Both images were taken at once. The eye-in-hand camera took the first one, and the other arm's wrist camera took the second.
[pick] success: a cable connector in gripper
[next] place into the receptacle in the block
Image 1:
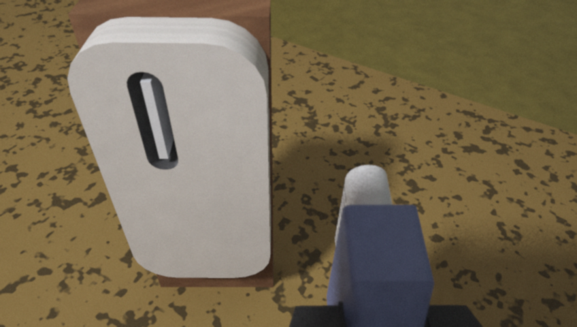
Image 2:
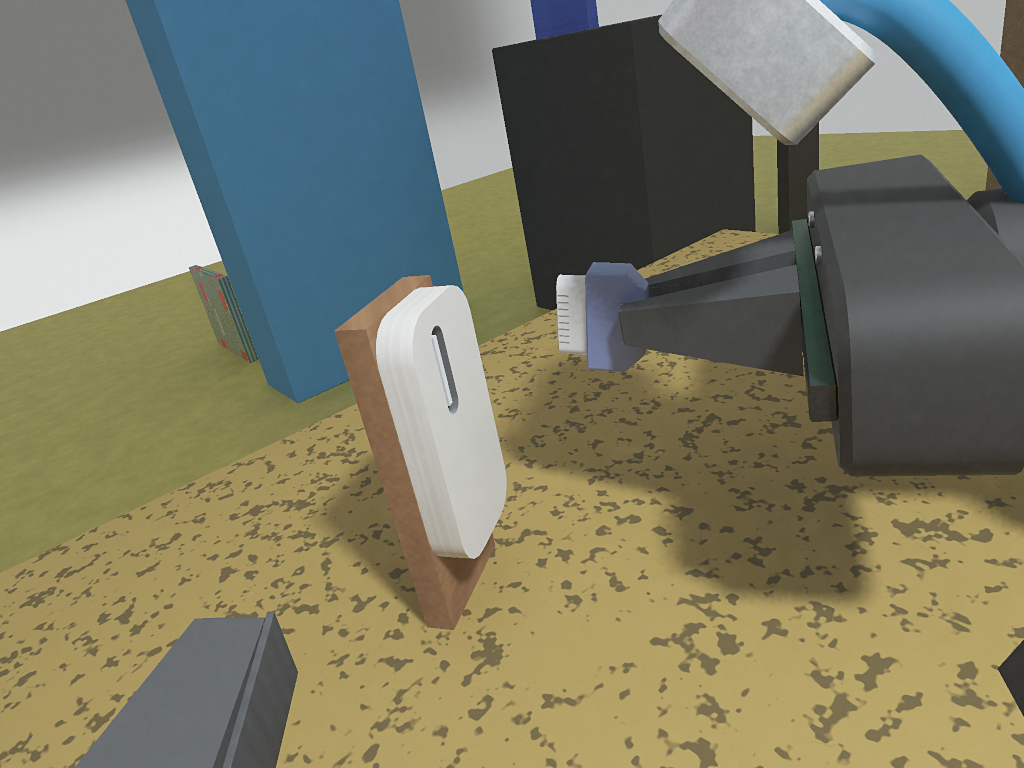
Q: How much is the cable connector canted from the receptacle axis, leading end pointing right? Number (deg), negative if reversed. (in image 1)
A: -0.9
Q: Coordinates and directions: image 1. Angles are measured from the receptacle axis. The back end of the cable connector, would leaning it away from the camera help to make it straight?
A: No
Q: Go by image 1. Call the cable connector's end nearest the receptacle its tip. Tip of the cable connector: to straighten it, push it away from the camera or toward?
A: Away
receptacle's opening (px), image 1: [154, 125]
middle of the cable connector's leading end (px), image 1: [358, 209]
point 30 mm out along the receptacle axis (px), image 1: [118, 229]
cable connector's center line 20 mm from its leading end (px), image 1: [371, 310]
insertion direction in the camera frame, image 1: [-0.01, -0.69, 0.73]
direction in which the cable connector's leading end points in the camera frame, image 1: [-0.01, -0.77, 0.64]
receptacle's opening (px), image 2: [445, 370]
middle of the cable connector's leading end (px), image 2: [559, 314]
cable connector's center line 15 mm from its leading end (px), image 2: [604, 317]
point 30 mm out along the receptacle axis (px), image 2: [543, 367]
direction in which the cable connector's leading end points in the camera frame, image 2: [-0.95, -0.09, 0.29]
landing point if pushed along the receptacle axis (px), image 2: [494, 318]
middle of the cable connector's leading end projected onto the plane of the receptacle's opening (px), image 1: [345, 133]
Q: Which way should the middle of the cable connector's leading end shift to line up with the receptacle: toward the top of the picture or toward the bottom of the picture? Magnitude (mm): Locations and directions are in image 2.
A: down, 16 mm
